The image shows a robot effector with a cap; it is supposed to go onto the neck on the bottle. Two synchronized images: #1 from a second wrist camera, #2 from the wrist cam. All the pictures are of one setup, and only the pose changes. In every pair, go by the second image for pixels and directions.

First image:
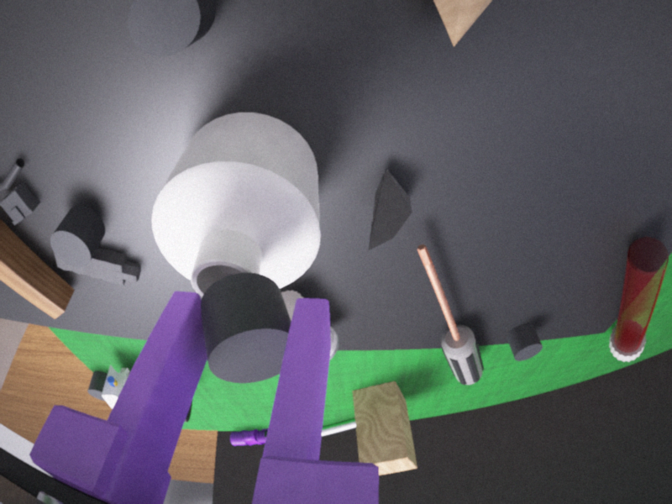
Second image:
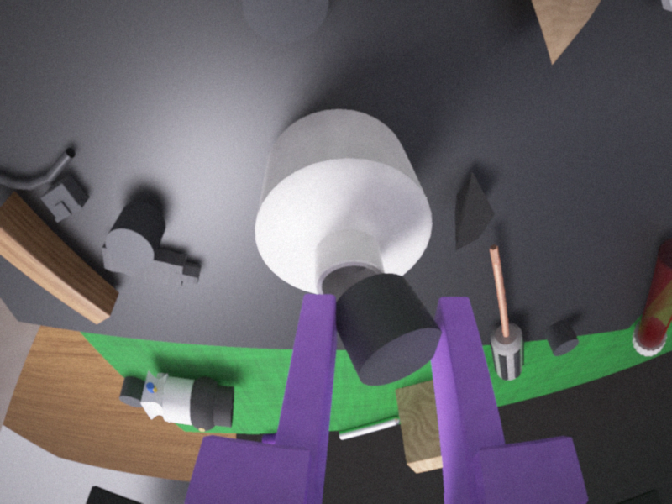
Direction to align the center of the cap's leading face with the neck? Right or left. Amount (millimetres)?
Left, 4.5 mm
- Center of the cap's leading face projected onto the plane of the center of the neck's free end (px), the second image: (369, 290)

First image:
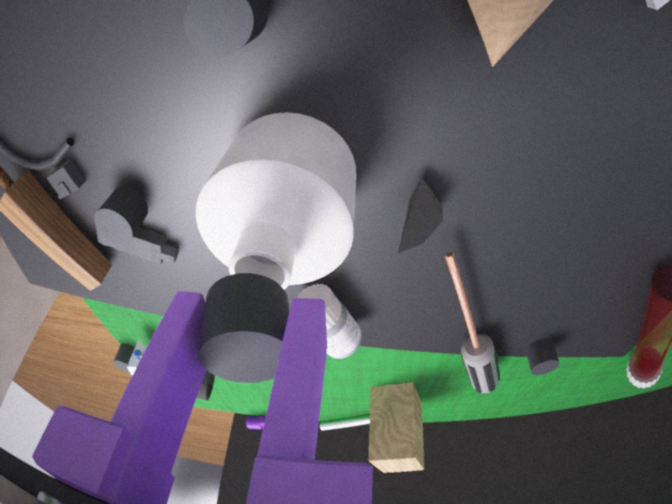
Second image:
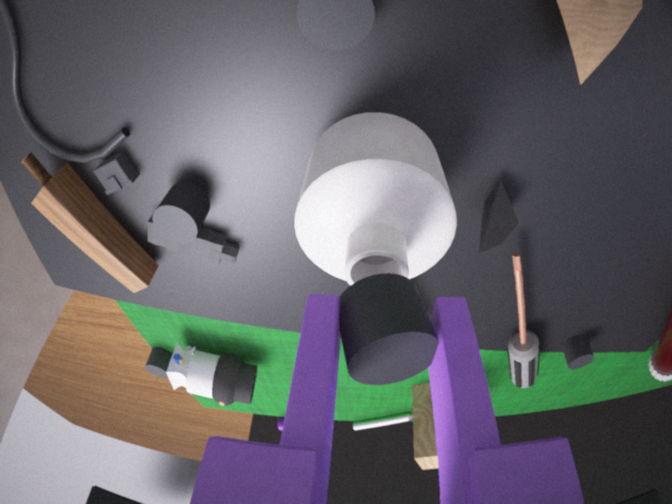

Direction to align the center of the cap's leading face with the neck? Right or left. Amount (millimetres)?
Left, 0.1 mm
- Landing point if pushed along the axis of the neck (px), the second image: (376, 268)

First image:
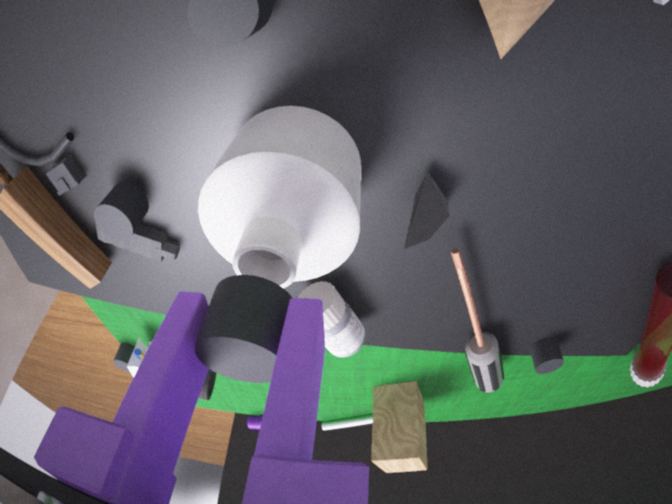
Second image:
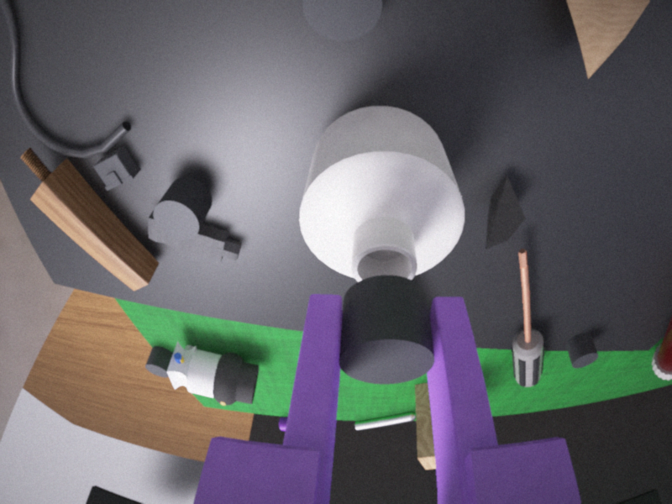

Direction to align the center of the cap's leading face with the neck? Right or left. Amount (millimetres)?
0.0 mm
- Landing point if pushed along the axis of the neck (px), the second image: (384, 269)
